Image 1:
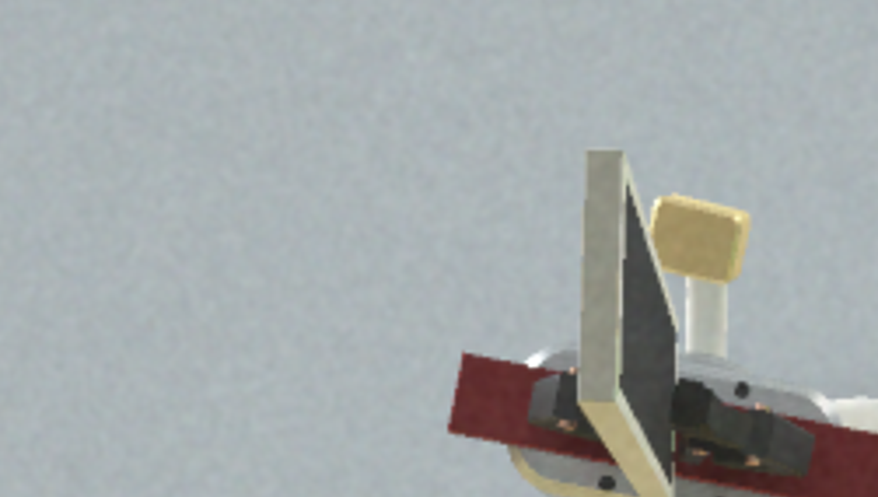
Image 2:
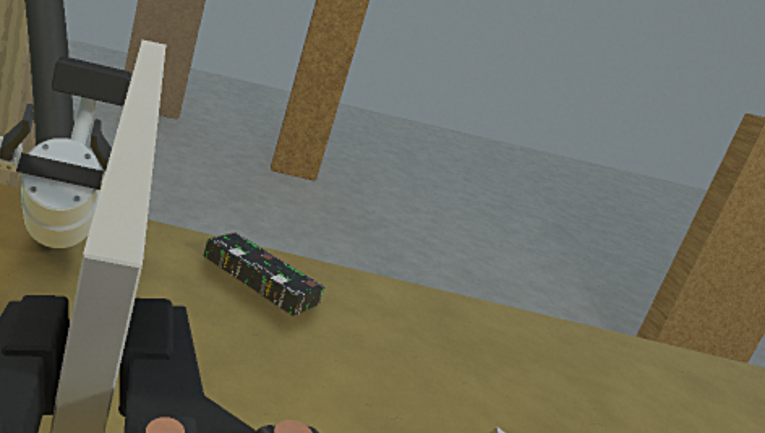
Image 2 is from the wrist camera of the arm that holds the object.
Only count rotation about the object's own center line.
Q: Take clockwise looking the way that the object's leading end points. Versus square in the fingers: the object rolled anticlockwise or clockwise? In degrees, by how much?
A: 10° clockwise
